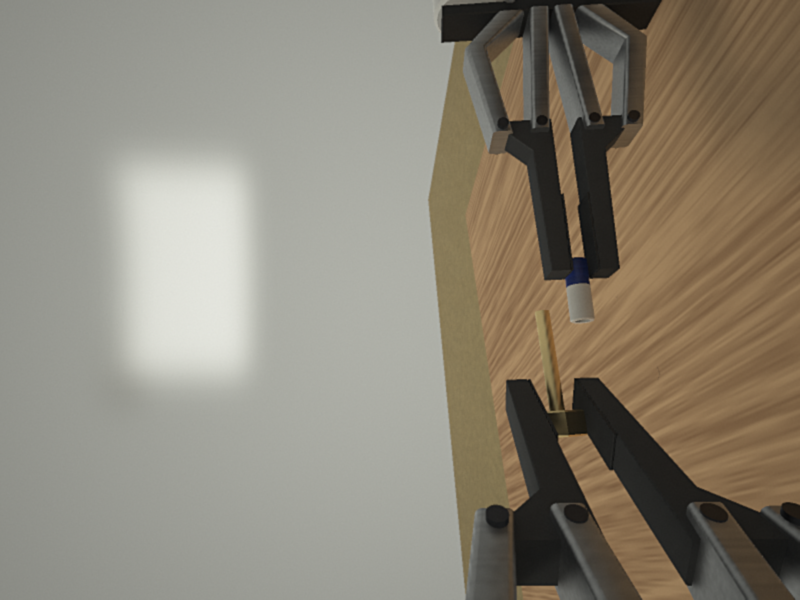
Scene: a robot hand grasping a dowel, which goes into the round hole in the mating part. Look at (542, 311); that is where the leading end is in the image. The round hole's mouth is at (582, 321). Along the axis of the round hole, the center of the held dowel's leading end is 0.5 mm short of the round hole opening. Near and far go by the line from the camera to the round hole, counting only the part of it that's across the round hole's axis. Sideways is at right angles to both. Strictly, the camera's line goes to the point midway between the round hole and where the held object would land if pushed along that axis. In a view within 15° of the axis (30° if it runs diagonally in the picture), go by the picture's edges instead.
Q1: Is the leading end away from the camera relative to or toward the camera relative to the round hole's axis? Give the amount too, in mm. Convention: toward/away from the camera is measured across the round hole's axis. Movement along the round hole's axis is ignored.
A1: 23.8 mm toward
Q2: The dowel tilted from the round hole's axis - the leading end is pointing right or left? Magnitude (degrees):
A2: 2° left
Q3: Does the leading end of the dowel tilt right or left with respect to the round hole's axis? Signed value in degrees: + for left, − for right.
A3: 2
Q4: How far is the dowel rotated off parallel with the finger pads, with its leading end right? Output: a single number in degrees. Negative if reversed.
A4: -2
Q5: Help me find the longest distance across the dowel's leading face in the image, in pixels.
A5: 15
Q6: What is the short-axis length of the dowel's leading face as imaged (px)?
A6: 3
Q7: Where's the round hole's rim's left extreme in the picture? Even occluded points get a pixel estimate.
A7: (575, 321)
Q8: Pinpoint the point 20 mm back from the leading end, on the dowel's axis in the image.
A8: (551, 371)
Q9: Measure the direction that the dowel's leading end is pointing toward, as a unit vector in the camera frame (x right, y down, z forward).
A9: [-0.06, -0.96, 0.28]
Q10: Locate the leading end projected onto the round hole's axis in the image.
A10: (582, 322)
